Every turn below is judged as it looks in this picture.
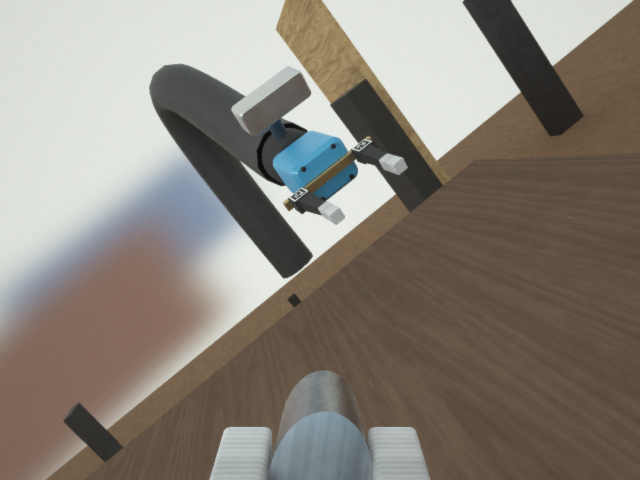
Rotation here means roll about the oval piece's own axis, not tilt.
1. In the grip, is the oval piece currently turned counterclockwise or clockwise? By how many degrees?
8° clockwise
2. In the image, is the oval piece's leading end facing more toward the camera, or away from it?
Away
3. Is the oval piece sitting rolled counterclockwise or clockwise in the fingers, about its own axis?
Clockwise
